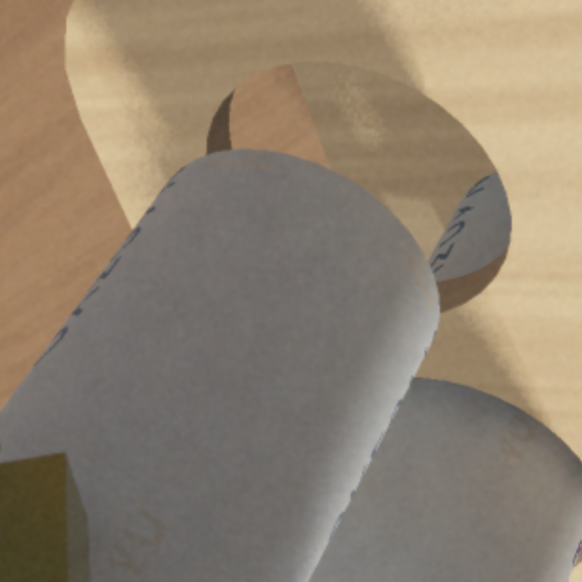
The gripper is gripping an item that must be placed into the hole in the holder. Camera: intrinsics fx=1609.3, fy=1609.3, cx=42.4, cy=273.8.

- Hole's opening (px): (352, 196)
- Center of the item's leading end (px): (293, 269)
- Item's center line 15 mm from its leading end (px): (199, 420)
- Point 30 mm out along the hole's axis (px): (168, 498)
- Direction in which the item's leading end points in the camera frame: [0.49, -0.64, 0.60]
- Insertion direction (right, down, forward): [0.49, -0.64, 0.60]
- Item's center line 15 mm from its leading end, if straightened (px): (199, 420)
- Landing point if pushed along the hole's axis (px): (340, 191)
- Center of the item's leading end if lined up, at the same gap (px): (304, 274)

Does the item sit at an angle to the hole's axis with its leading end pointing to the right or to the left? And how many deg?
0 degrees
